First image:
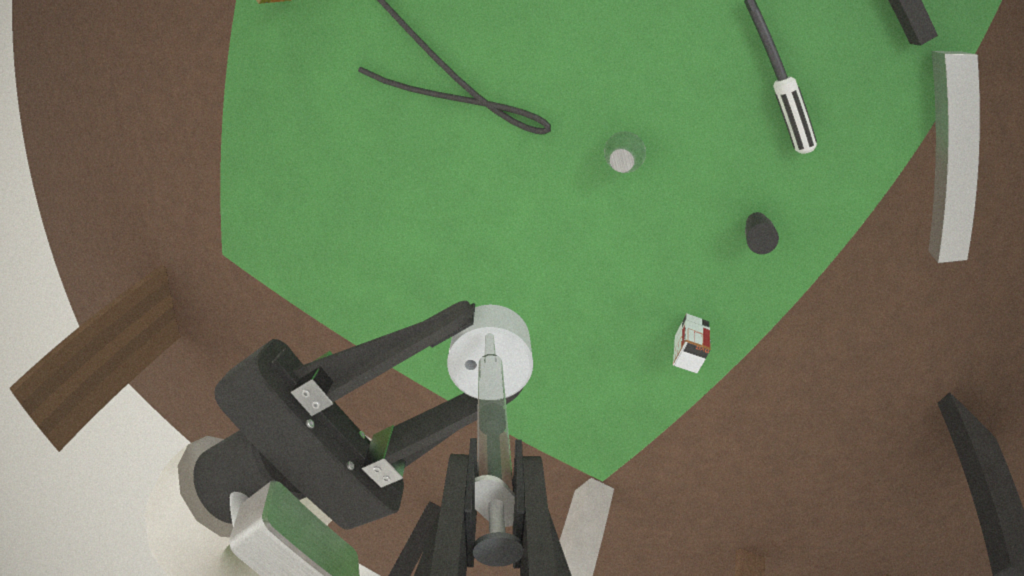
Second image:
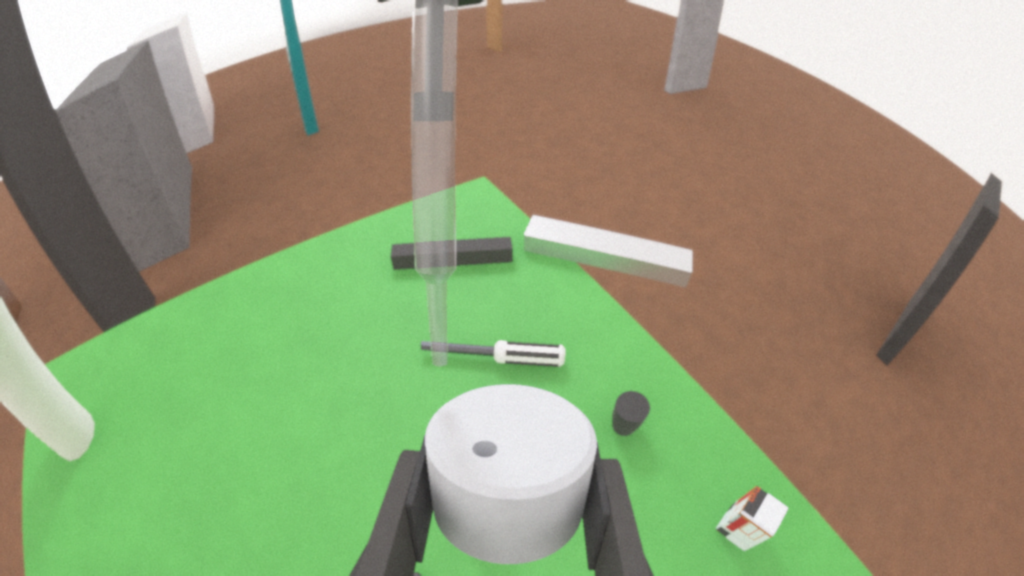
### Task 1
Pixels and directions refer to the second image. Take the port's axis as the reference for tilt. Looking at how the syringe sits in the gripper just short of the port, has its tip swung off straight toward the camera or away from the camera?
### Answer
Its tip has swung 2.8° toward the camera.
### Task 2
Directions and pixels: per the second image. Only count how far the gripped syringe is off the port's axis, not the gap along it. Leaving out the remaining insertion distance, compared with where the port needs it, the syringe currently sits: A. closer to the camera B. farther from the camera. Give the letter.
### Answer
B
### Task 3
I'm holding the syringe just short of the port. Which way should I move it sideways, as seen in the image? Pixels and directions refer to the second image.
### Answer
Right.
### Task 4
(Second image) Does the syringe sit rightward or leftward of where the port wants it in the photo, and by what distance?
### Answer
Leftward, 10 mm
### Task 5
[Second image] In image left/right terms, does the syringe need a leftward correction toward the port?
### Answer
No
